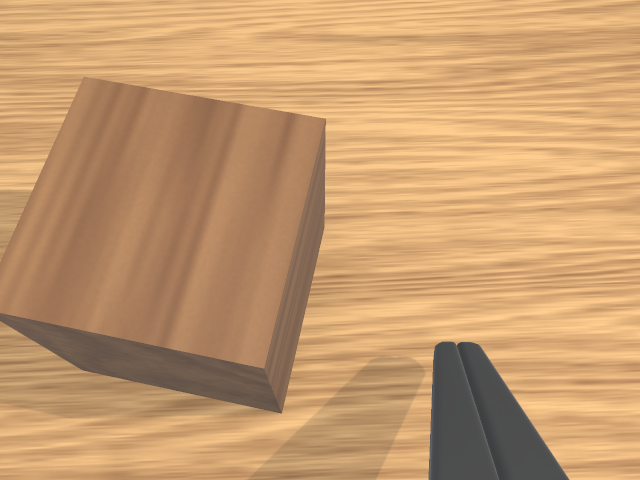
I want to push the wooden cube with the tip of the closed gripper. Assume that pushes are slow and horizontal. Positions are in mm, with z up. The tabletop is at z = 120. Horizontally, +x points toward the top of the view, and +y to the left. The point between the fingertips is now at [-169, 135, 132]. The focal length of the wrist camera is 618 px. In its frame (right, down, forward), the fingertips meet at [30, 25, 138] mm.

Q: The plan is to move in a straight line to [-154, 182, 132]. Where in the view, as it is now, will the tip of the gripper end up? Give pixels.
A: [248, 287]

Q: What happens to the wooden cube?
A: It slides along with almost no turn.

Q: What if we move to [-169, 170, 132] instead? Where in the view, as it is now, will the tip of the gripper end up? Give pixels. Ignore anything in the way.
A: [301, 350]

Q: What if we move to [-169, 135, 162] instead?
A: [489, 310]

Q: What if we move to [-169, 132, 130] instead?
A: [466, 352]
